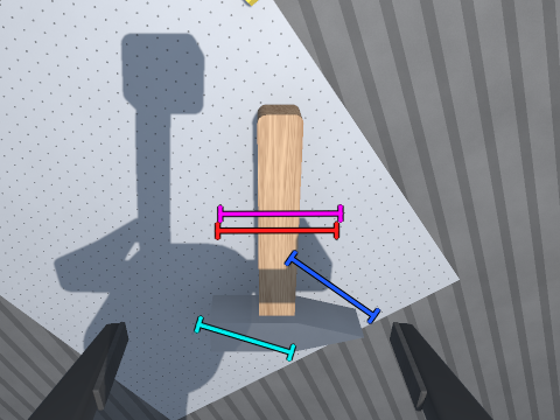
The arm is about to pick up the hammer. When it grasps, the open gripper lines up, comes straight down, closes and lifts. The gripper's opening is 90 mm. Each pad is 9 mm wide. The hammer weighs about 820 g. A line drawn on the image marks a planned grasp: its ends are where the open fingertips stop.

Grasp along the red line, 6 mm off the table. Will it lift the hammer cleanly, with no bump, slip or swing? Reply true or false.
false
